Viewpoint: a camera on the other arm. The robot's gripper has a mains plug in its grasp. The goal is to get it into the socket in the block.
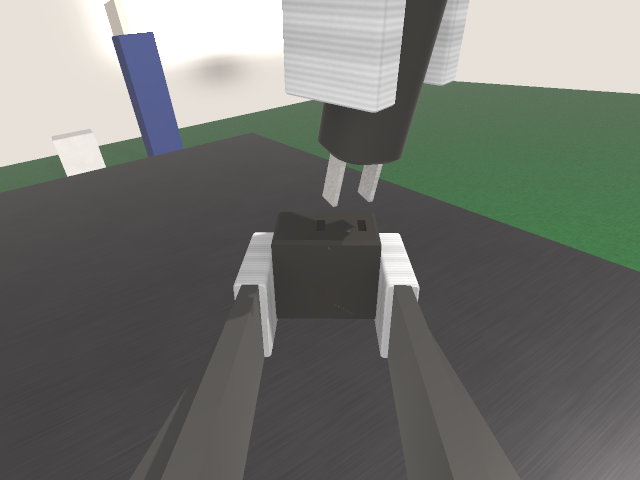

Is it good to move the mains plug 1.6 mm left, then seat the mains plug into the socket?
Not yet. Tilt the mains plug's tail end 10° left and 4° away from the camera, pivoting on its tip. Turn it 29° clockwise, as seen from its tail end. Then make that move, and guide it straight in.

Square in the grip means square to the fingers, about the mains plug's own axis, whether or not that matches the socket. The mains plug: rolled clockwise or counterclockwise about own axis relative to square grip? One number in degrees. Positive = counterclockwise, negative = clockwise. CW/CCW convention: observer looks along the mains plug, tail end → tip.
-24

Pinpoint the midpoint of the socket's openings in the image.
[341, 225]

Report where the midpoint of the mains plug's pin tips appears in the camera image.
[347, 199]

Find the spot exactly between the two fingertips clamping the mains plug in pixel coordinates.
[375, 86]

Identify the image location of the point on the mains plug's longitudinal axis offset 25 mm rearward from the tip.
[366, 118]

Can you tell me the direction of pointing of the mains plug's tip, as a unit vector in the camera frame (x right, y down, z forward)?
[-0.16, 0.81, 0.56]

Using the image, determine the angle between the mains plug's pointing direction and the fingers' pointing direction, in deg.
9°

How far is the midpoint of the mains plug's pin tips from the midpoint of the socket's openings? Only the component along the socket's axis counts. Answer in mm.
8.6 mm

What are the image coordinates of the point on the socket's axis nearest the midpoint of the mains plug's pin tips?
[342, 200]

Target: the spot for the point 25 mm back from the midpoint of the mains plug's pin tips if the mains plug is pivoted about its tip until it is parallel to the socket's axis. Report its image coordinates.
[350, 115]

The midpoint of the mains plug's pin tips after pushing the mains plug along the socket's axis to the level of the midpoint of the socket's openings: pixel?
[346, 225]
